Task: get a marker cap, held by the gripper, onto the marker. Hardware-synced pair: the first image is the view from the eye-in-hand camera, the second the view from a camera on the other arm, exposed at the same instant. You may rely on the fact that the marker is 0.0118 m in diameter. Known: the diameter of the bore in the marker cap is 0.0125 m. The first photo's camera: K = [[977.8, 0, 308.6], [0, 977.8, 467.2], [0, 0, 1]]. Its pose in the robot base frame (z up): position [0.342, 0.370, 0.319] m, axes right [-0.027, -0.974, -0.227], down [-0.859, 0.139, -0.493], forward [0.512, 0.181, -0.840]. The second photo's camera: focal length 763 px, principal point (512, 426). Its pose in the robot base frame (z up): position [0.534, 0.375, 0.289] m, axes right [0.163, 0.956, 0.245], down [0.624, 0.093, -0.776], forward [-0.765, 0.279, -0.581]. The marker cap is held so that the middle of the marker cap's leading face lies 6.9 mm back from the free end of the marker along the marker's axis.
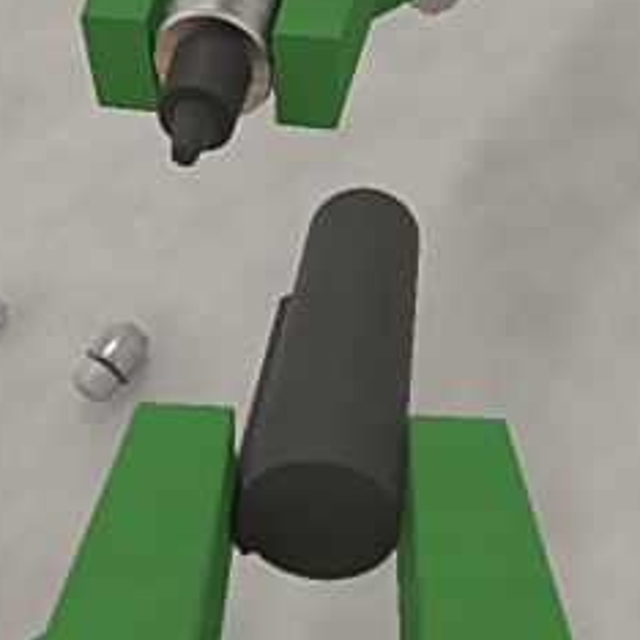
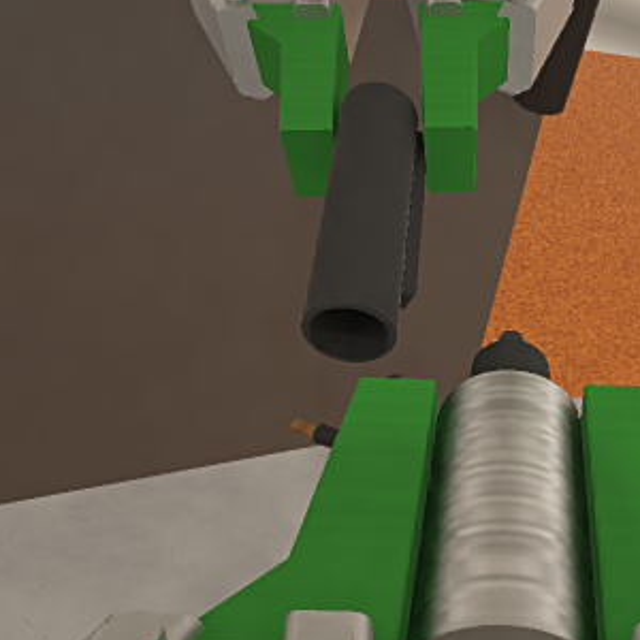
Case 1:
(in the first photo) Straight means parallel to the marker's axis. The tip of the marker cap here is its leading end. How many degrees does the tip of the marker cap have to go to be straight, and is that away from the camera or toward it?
17.0°, toward the camera
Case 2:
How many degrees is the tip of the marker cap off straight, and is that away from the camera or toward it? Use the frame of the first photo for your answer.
17.0°, away from the camera
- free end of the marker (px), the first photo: (183, 156)
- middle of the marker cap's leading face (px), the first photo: (363, 239)
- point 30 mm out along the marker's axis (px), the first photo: (126, 330)
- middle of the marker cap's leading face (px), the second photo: (349, 335)
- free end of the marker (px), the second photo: (511, 340)
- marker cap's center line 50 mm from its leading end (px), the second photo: (378, 127)
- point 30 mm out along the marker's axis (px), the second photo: (514, 242)
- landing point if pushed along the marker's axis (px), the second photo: (340, 361)
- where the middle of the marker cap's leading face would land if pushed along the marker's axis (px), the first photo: (370, 203)
